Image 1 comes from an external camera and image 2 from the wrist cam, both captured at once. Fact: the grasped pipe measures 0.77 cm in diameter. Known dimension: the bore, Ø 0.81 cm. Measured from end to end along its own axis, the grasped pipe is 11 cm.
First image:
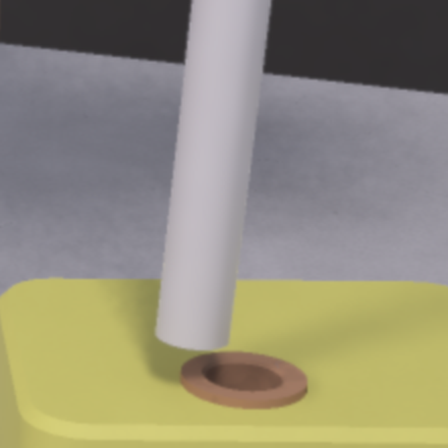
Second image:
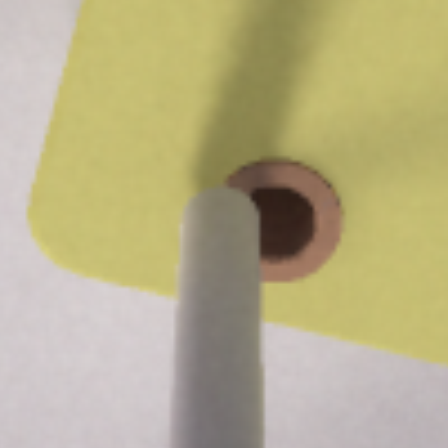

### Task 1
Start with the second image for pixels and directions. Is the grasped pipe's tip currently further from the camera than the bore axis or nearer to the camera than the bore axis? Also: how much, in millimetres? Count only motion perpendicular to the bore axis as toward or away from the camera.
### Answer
1.5 mm nearer
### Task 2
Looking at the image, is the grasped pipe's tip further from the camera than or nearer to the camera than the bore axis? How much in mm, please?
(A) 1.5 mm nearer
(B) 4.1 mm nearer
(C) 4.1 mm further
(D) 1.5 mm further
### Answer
A
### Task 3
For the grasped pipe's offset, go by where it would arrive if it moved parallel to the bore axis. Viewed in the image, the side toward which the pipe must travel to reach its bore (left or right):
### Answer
Right
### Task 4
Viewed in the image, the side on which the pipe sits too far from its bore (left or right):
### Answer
Left
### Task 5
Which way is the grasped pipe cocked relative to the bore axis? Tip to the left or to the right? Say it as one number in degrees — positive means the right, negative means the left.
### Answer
-3
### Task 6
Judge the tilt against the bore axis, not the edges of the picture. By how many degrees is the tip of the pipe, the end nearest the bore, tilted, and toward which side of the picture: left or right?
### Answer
3° to the left
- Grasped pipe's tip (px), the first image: [192, 337]
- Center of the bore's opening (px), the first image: [243, 374]
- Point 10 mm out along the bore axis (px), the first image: [250, 286]
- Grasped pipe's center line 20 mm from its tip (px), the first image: [213, 154]
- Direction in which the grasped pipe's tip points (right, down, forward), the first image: [-0.05, 0.96, 0.29]
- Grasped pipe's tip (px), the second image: [220, 222]
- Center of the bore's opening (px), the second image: [276, 223]
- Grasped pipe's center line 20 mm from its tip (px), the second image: [218, 318]
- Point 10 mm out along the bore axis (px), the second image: [272, 269]
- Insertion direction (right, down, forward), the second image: [-0.05, -0.31, 0.95]
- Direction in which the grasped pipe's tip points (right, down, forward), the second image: [-0.11, -0.29, 0.95]
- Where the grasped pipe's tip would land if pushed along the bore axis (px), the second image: [222, 204]
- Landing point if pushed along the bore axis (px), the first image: [189, 372]
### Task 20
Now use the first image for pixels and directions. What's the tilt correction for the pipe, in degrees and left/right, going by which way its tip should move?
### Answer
2° right
